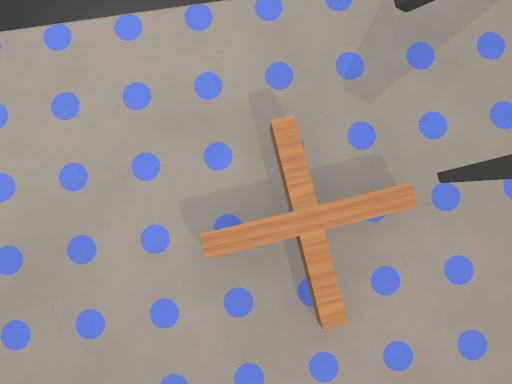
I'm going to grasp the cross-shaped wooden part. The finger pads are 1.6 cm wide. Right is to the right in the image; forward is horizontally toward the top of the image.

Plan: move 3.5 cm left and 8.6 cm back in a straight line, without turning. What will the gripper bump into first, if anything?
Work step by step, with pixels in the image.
Path of the gripper's tip: (420, 90) to (359, 248)
Height above the table: 7.9 cm to 7.9 cm
Nothing is in the way.
Answer: Nothing
